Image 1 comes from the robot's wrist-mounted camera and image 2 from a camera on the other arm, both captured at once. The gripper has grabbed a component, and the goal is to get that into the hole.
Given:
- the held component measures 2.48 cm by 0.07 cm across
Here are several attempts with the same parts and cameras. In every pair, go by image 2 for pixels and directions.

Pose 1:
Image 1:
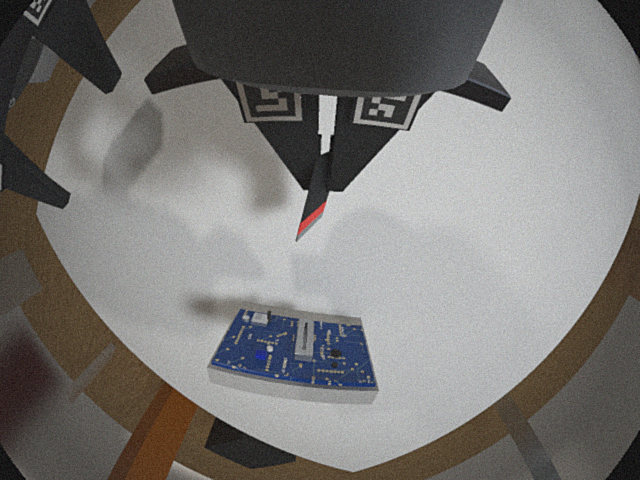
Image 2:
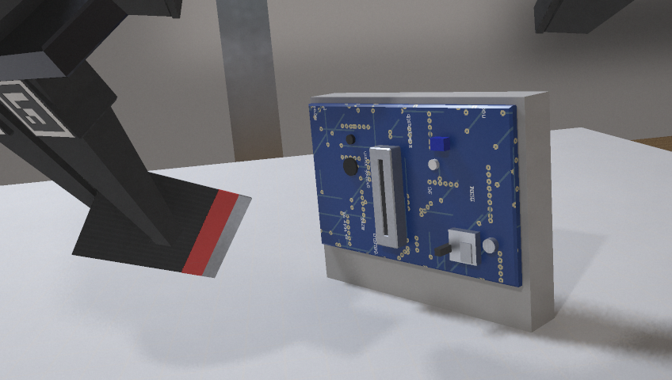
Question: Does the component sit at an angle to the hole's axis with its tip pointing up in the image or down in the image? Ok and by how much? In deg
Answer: down, 24.8 degrees
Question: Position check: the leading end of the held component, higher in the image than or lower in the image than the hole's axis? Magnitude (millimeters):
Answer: higher, 1.9 mm
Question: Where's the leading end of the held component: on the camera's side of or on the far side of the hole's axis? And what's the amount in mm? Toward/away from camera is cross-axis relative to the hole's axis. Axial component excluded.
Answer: camera's side, 7.0 mm
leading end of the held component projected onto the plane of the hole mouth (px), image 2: [395, 188]
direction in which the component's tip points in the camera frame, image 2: [0.77, 0.22, 0.60]
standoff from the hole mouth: 64.7 mm

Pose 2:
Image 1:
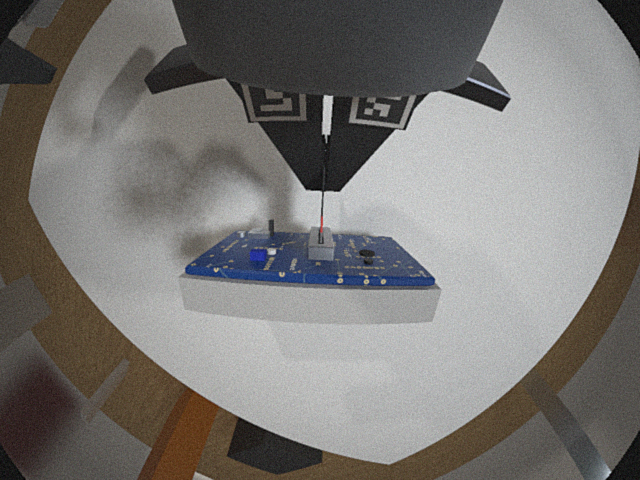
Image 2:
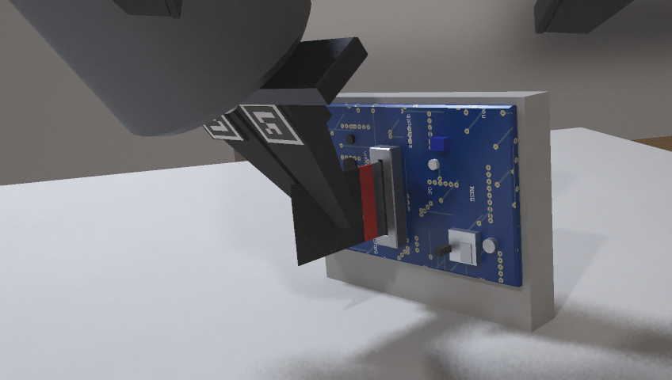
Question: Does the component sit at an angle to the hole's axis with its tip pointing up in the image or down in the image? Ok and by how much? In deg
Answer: 0.0 degrees
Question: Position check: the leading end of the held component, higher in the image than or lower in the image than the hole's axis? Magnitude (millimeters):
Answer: 0.0 mm
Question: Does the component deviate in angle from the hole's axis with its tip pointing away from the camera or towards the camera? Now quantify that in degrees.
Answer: 0.0 degrees
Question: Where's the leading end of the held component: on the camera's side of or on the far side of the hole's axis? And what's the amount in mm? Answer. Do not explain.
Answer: 0.0 mm
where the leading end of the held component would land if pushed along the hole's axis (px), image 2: [382, 198]
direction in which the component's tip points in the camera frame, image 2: [0.72, -0.21, 0.66]
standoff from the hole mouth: 0.2 mm

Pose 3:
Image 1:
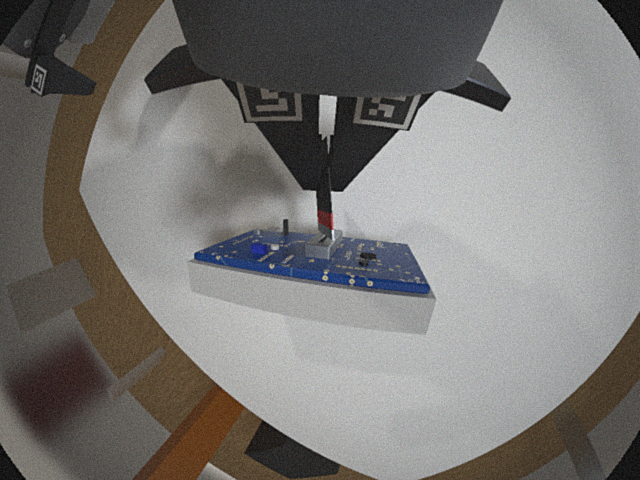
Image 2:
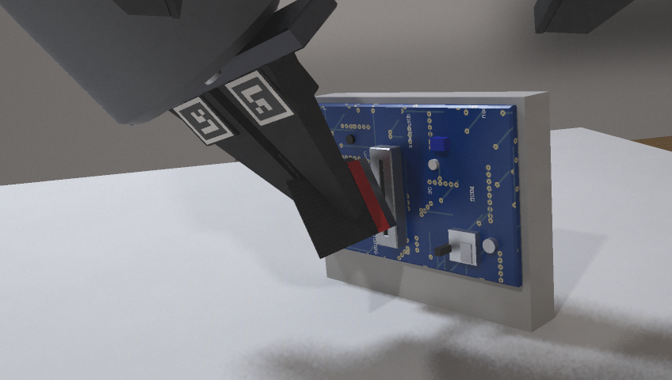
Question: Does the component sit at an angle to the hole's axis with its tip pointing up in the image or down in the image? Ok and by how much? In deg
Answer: up, 2.1 degrees
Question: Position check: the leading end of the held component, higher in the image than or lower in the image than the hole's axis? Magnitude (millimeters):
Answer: higher, 2.4 mm
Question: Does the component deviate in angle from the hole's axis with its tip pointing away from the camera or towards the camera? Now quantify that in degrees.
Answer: away, 6.6 degrees
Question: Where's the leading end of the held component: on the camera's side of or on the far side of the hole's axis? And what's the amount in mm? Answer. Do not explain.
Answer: camera's side, 0.9 mm
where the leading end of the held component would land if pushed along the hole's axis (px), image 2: [382, 190]
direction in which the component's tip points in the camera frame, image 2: [0.63, -0.22, 0.74]
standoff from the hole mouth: 0.8 mm

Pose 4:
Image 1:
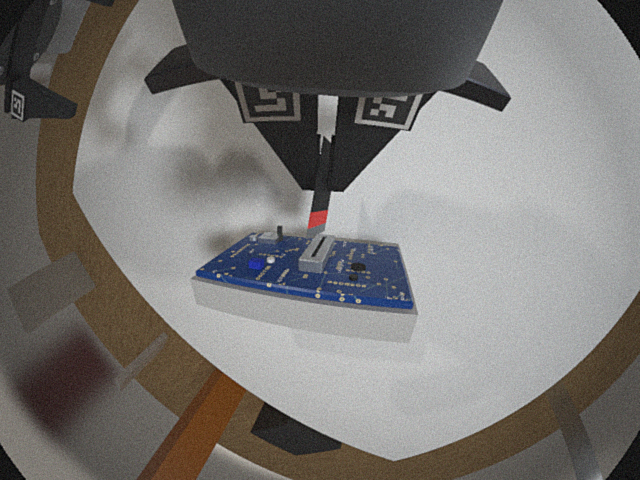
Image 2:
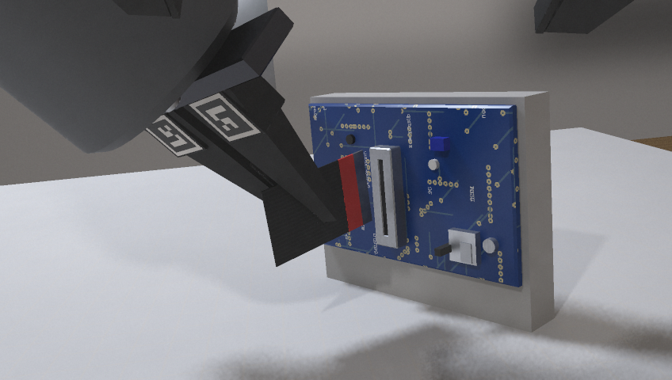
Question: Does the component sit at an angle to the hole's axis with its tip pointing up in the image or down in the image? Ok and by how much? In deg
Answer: up, 6.3 degrees
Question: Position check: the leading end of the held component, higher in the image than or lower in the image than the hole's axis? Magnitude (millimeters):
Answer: higher, 5.4 mm
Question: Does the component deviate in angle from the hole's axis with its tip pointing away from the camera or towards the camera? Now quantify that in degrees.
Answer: towards, 8.9 degrees
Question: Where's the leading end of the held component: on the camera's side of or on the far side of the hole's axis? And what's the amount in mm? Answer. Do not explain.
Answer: camera's side, 1.9 mm
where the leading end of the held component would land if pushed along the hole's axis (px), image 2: [381, 181]
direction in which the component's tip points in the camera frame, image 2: [0.77, -0.34, 0.54]
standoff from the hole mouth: 7.2 mm

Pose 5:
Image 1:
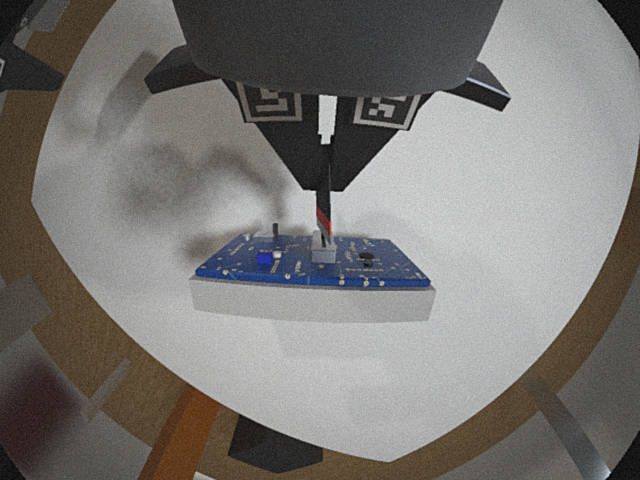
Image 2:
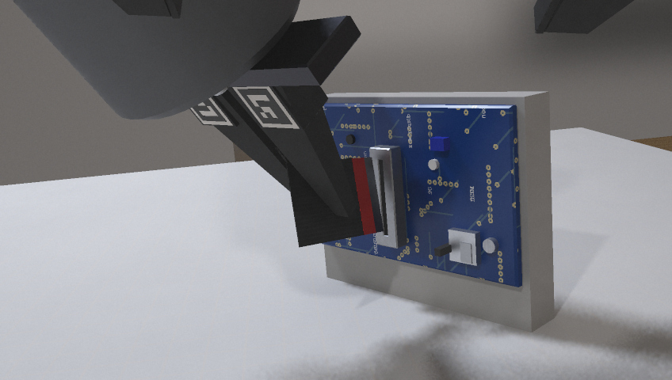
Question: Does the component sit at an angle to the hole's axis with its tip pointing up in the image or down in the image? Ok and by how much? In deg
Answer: down, 6.2 degrees
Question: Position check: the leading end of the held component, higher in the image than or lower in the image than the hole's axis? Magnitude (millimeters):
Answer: higher, 1.9 mm
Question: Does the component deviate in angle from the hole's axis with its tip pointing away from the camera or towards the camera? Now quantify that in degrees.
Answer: away, 6.5 degrees
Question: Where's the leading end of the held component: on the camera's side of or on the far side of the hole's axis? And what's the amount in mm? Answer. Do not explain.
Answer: camera's side, 0.7 mm
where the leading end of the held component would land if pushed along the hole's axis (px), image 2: [382, 192]
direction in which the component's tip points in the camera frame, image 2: [0.67, -0.08, 0.73]
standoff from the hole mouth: 2.7 mm
